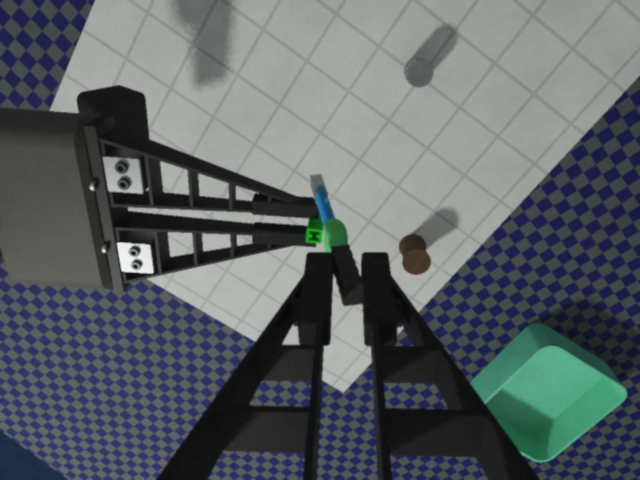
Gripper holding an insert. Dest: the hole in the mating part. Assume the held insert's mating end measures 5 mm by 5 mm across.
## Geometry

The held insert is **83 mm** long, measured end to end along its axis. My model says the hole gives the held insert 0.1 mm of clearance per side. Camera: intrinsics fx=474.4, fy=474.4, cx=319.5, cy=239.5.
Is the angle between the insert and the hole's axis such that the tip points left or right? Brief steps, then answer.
Tip at (315, 179)
50 mm back along its center line: (334, 237)
If it were straight, that would be at (305, 235)
The difference has a component of 29.0 px right
At about 2.9 px/mm, that's 29.0 / 2.9 = 10.0 mm
Its tail end leans asin(10.0 / 50) = 12° that way, so its tip points left
=> Left

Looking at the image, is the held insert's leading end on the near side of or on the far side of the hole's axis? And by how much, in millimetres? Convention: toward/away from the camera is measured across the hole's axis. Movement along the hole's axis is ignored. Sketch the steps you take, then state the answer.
Tip at (315, 179), hole at (314, 236)
Gap along the axis ≈ 5.8 mm
Pushed straight in, it lands at (316, 174)
Its miss has a component of 61.2 px to the near side
Scale that way ≈ 1.94 px/mm
Offset = 61.2 / 1.94 = 31.5 mm
=> Near side, 31.5 mm

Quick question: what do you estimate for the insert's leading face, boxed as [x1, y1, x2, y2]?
[309, 173, 321, 185]

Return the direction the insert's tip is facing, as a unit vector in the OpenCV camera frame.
[-0.14, -0.51, 0.85]

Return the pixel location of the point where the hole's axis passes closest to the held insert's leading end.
(313, 242)
